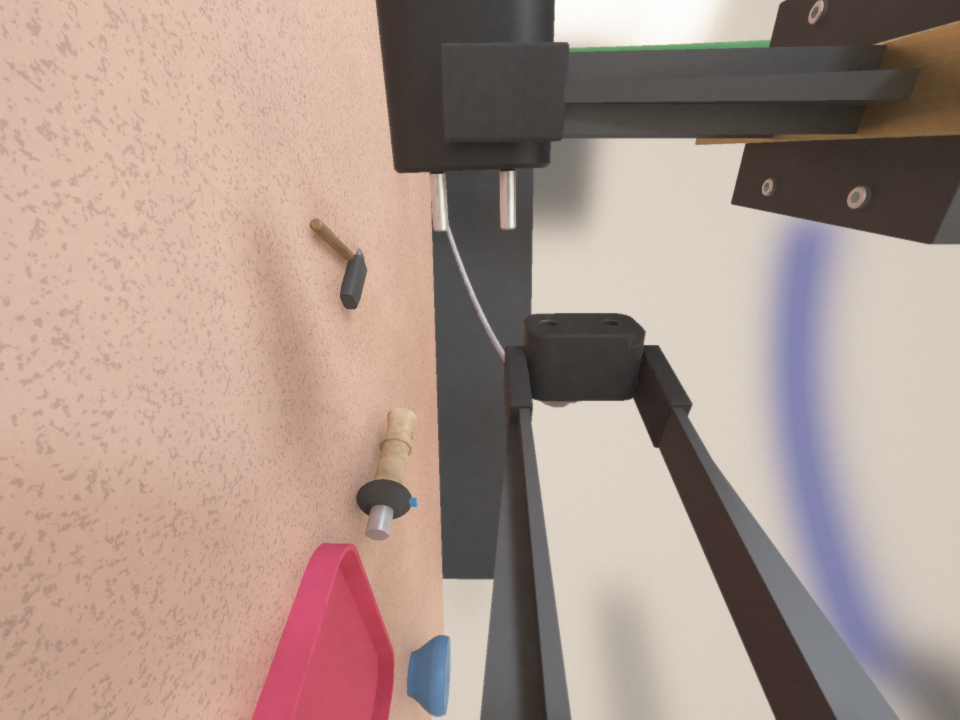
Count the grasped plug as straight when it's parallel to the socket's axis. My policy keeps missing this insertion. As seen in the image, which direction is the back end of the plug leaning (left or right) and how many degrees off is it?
Left, 2 degrees
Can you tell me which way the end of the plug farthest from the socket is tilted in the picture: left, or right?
Left
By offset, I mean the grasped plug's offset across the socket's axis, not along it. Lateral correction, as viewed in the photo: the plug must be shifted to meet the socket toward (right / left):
Right
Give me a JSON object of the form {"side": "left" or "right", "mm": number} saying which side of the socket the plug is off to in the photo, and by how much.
{"side": "left", "mm": 31.9}
